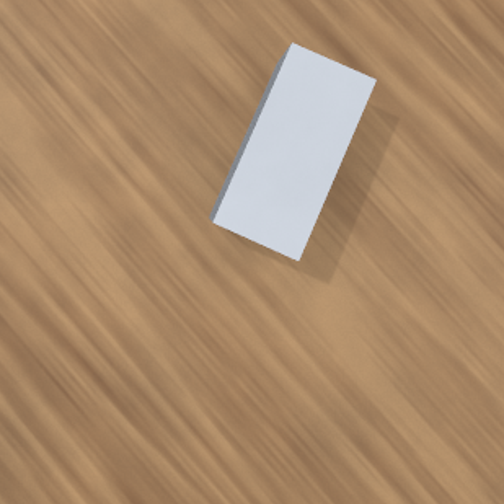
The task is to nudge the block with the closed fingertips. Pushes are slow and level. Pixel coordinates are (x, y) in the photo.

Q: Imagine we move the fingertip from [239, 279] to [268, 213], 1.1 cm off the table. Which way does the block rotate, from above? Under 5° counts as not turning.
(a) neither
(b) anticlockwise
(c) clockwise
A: a
